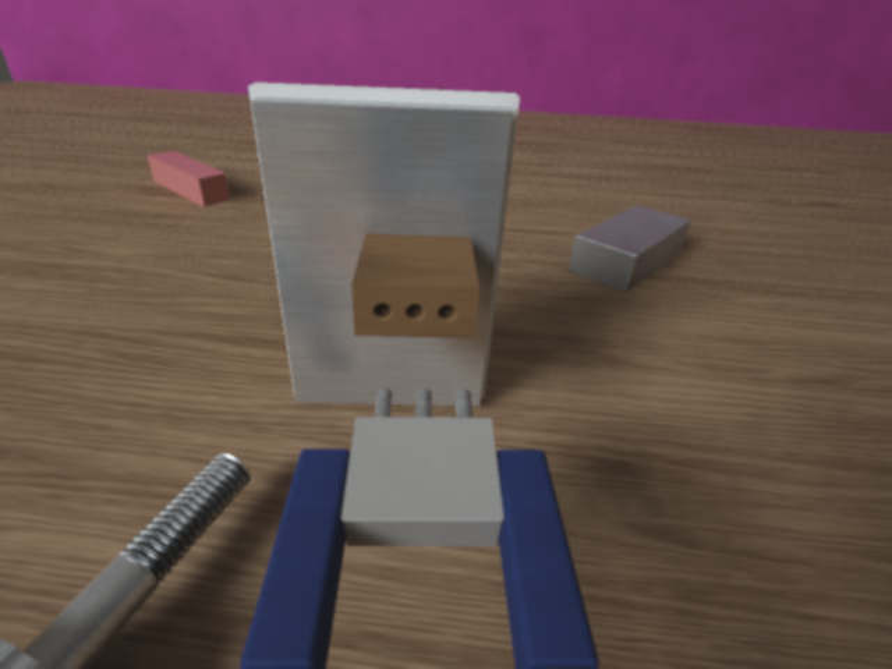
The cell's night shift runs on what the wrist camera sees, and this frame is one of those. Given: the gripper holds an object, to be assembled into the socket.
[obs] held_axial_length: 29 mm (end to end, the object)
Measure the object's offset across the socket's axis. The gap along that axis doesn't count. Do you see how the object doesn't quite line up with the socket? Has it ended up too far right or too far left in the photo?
It's ended up too far right.
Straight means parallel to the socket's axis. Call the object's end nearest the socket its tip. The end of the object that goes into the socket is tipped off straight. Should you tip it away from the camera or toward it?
away
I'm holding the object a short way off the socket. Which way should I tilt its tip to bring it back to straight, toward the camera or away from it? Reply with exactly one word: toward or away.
away
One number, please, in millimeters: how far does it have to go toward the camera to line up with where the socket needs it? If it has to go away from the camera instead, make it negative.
+2.5 mm
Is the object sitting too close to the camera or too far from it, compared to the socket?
Too far
